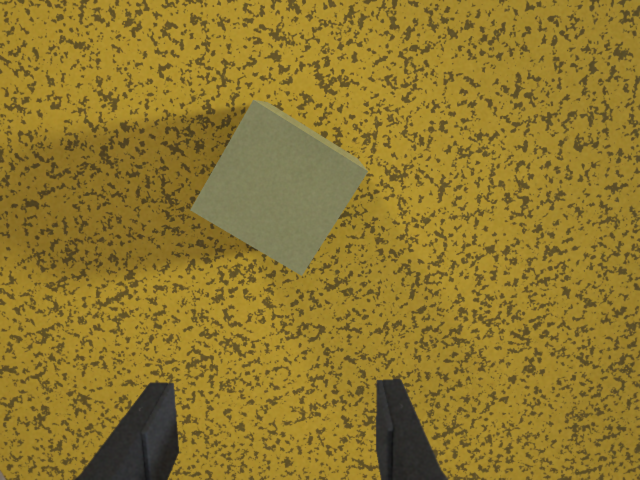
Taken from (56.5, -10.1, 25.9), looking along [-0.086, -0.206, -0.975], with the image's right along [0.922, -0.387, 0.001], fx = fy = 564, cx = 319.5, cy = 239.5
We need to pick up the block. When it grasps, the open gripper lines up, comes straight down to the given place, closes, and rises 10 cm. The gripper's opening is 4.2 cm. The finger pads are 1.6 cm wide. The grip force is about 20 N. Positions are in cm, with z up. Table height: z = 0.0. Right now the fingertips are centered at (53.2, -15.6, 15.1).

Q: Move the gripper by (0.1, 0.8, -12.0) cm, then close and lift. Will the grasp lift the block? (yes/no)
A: no

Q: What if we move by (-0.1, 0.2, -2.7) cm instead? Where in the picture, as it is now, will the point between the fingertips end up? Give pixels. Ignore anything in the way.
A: (279, 355)

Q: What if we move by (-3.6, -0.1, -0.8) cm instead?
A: (139, 457)
